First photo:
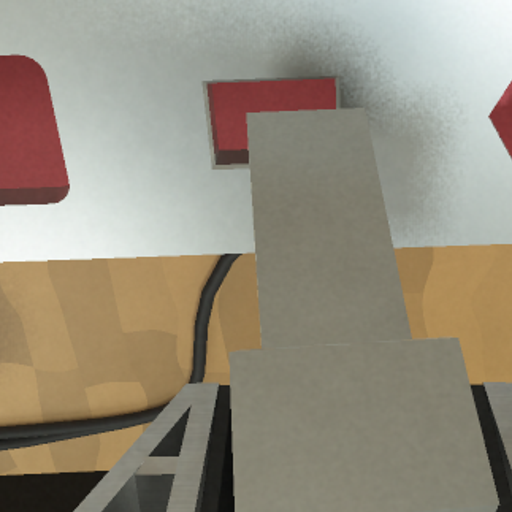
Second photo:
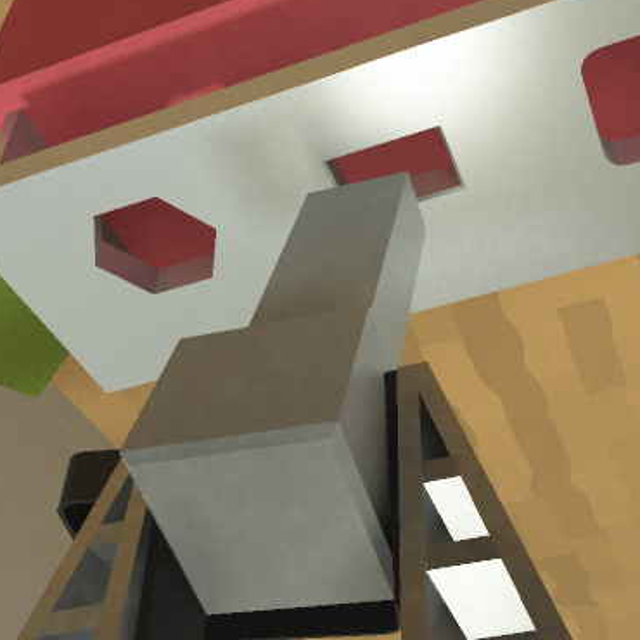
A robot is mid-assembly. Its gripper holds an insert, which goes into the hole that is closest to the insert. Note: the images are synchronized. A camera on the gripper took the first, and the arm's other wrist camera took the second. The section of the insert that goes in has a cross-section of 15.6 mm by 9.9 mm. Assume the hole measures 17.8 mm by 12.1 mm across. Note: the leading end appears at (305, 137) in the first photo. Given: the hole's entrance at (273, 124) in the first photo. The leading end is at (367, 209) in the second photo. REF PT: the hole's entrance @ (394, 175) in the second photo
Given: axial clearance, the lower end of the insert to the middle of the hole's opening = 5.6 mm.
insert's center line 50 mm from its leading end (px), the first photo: (345, 447)
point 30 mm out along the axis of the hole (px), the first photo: (263, 221)
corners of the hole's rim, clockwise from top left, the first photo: (206, 84), (335, 79), (337, 162), (215, 166)
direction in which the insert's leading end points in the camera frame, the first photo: [-0.10, -0.76, 0.64]
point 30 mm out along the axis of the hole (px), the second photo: (403, 323)
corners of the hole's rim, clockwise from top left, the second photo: (325, 163), (437, 128), (462, 187), (354, 218)
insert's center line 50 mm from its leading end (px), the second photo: (296, 429)
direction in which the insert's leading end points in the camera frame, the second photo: [0.18, -0.48, 0.86]
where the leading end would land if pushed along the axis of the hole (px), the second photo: (367, 184)
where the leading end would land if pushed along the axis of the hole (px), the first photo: (305, 122)

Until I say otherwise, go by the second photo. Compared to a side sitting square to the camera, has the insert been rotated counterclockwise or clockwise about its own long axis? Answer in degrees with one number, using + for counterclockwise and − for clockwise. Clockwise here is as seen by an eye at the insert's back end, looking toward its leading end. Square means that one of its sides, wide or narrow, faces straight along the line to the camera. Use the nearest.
33

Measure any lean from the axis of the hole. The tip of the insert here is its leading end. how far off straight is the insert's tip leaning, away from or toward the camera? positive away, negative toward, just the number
+14°

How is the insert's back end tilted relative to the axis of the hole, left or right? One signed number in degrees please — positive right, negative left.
-9

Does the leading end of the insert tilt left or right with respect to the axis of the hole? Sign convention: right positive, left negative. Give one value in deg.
9

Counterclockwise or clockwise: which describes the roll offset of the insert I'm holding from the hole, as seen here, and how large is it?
Clockwise, 2°.

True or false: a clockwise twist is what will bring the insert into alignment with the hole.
False

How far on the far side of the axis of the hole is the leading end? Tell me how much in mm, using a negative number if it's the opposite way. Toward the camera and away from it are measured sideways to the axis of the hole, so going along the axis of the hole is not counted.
2

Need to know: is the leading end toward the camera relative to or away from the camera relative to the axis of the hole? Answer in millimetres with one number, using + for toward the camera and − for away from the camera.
-2

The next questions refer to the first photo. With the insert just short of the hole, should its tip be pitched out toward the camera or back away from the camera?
Back away from the camera
